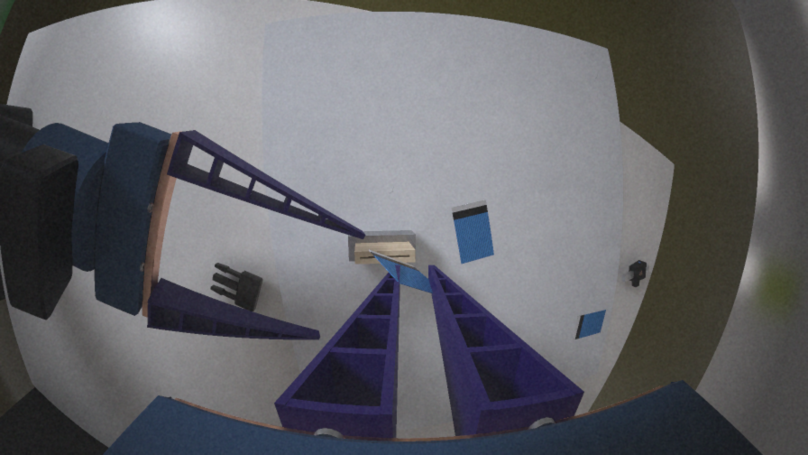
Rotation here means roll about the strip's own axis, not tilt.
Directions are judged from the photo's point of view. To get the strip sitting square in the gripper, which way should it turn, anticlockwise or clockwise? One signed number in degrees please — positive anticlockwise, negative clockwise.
27

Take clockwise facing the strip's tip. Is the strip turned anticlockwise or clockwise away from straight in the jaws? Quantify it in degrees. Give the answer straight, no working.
Anticlockwise, 27°

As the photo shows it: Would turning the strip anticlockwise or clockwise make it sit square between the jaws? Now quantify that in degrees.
Anticlockwise, 27°
